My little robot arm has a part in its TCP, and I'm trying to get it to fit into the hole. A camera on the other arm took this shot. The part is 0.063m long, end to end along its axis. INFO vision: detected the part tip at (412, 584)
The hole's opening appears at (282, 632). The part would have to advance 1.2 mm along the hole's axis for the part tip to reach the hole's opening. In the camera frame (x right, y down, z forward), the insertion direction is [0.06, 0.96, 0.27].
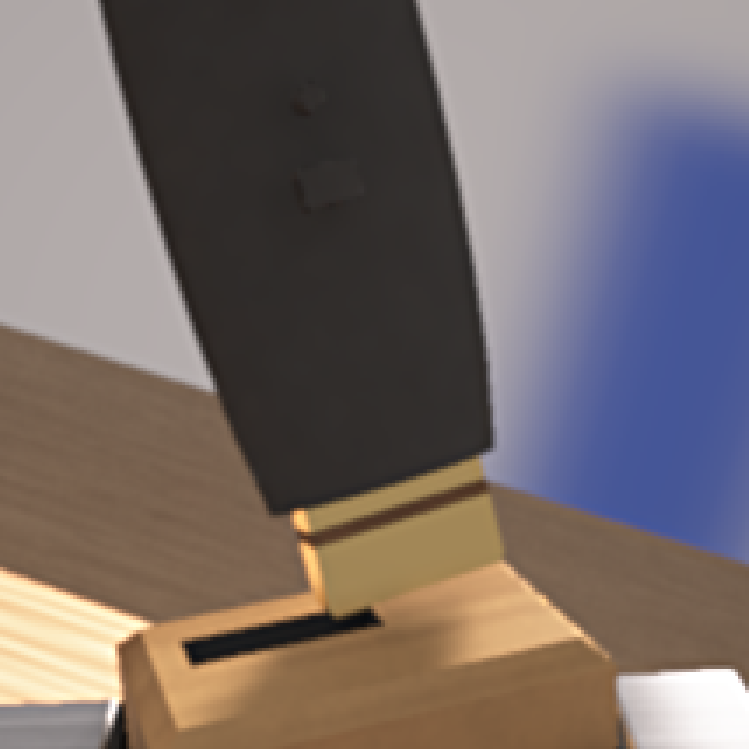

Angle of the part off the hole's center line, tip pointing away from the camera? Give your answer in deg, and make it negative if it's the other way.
-11
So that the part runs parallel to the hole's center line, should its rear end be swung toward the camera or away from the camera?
toward
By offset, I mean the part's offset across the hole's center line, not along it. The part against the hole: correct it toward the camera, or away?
toward the camera
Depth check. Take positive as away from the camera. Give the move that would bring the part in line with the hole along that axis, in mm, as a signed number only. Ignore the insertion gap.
-3.1
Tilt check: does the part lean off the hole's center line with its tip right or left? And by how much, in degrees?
10 degrees right
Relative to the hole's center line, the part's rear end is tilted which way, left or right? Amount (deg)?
10 degrees left
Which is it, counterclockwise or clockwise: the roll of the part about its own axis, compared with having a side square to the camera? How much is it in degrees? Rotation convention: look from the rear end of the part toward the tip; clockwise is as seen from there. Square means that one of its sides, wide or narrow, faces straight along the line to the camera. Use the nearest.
16 degrees counterclockwise
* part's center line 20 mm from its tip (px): (338, 298)
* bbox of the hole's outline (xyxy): [179, 601, 386, 667]
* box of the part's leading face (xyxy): [323, 554, 501, 617]
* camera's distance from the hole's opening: 8.6 cm
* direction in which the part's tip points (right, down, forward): [0.25, 0.96, 0.09]
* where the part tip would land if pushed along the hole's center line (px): (413, 601)
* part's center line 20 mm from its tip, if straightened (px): (395, 296)
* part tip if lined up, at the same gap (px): (281, 615)
